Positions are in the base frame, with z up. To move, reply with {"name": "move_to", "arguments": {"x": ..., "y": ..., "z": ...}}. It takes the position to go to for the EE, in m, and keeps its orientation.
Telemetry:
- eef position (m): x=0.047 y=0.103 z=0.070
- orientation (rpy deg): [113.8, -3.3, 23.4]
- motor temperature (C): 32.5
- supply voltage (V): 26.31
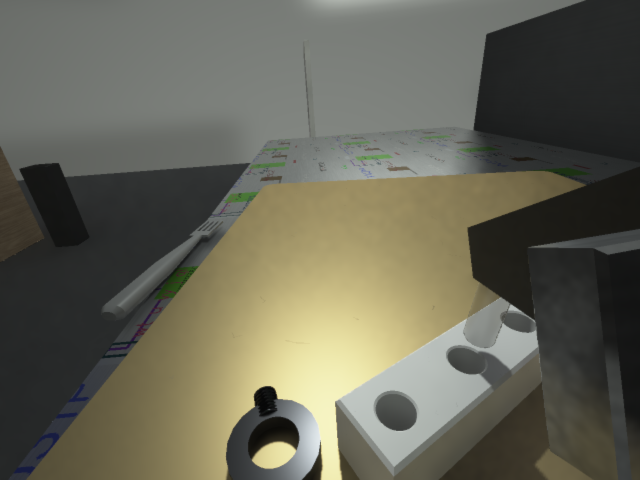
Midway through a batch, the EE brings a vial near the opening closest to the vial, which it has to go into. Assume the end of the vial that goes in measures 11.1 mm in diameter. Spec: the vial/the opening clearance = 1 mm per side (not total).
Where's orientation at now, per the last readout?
[113.8, -3.3, 23.4]
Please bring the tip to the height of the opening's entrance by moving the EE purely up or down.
{"name": "move_to", "arguments": {"x": 0.047, "y": 0.103, "z": 0.063}}
